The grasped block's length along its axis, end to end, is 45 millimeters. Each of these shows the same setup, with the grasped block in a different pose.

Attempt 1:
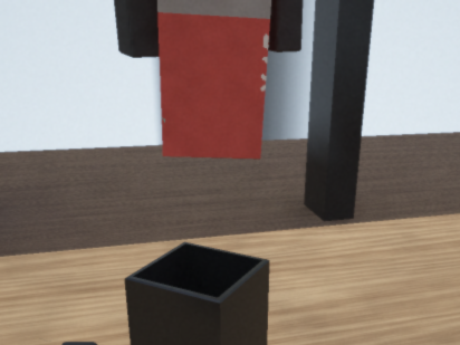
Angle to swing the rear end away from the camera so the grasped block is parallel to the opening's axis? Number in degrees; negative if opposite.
9

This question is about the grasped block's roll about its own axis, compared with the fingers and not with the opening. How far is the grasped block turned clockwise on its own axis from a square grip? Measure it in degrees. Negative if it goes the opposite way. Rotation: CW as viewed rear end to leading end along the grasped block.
21

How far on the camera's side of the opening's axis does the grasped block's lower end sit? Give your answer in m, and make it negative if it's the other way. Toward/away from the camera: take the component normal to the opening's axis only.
-0.012

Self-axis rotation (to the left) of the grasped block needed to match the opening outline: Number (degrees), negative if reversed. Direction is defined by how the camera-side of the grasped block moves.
31

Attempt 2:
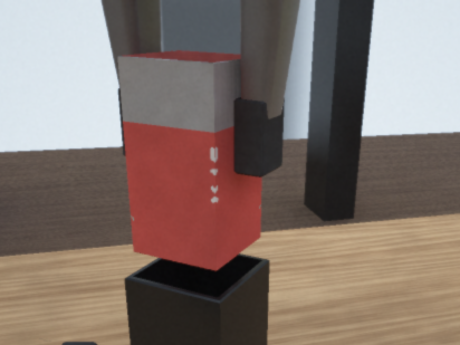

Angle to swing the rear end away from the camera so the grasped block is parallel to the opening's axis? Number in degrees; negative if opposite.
0

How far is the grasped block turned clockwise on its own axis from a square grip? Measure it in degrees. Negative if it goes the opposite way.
0

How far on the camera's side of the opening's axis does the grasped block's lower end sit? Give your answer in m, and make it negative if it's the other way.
0.000

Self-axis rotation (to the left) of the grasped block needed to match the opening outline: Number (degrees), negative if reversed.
0

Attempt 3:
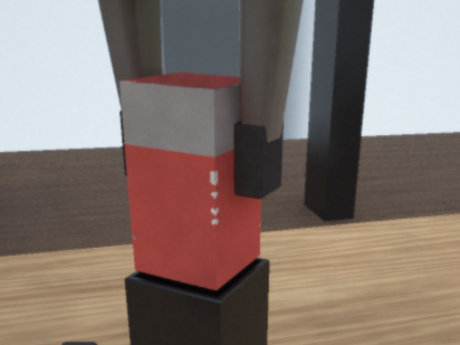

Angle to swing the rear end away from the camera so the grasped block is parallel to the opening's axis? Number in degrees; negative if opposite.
0

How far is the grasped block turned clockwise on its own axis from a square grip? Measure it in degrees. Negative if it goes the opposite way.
0

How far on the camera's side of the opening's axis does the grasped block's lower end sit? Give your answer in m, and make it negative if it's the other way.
0.000

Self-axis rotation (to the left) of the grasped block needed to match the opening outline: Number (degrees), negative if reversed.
0

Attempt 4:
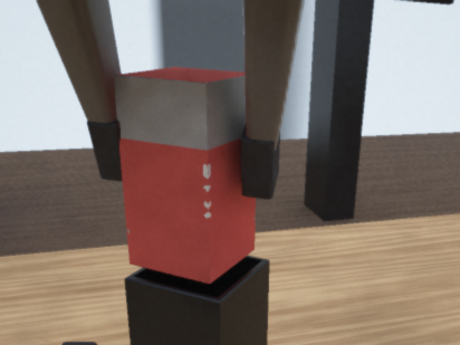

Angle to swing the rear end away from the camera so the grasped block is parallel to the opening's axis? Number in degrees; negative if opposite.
0

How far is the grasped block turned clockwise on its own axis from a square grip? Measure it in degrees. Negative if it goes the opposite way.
17

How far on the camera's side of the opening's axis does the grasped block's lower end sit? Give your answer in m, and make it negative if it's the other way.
-0.001

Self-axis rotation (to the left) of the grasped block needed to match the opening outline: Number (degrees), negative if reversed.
-1

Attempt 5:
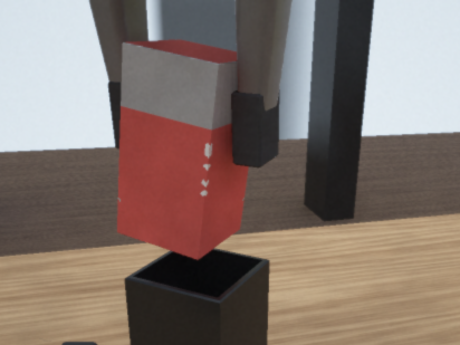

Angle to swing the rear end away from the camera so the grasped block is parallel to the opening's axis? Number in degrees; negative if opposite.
4

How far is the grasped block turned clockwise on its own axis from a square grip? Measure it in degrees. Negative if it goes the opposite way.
0

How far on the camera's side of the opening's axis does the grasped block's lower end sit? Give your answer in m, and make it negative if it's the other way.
-0.007

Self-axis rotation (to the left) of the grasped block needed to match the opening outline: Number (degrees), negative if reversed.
2
